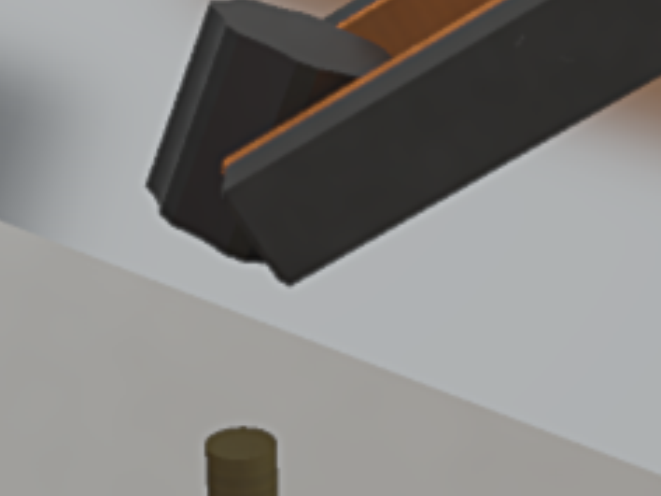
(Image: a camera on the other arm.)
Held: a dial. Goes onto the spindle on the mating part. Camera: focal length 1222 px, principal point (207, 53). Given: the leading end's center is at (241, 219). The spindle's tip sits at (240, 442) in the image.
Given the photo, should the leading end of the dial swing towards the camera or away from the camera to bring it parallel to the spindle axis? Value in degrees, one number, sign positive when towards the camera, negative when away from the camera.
+8

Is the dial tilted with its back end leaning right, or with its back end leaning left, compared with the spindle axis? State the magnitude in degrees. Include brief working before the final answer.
Leading end at (241, 219)
20 mm back along its center line: (307, 44)
If it were straight, that would be at (234, 29)
The difference has a component of 72.2 px right
At about 9.89 px/mm, that's 72.2 / 9.89 = 7.3 mm
Its back end leans asin(7.3 / 20) = 21° that way, so its leading end points left
Final answer: right, 21 deg

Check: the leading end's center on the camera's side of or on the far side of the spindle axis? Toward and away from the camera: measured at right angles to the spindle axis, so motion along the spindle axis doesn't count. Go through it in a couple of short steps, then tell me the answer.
Leading end at (241, 219), spindle at (240, 442)
Gap along the axis ≈ 23.9 mm
Pushed straight on, it lands at (250, 436)
Its miss has a component of 6.0 px away from the camera
Scale that way ≈ 4.24 px/mm
Offset = 6.0 / 4.24 = 1.4 mm
Final answer: far side
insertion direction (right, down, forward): [0.04, 0.99, 0.14]
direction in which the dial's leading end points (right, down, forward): [-0.32, 0.91, 0.26]
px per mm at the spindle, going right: 9.4
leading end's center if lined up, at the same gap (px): (231, 223)
